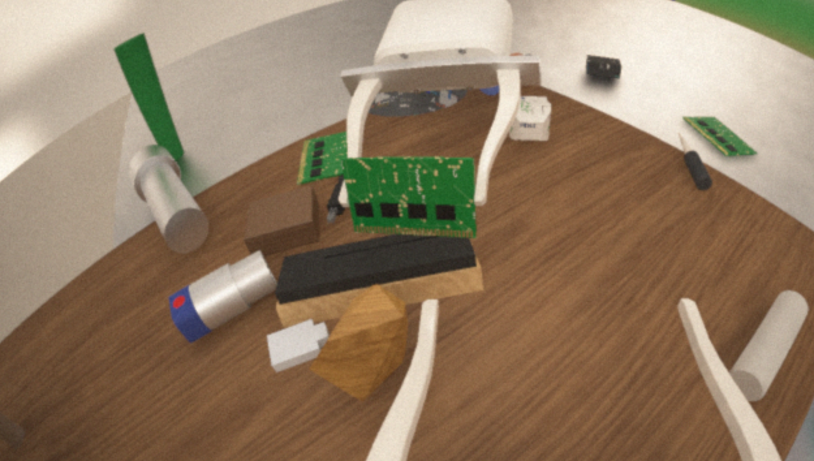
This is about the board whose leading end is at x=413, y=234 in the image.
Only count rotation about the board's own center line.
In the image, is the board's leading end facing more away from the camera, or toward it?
away
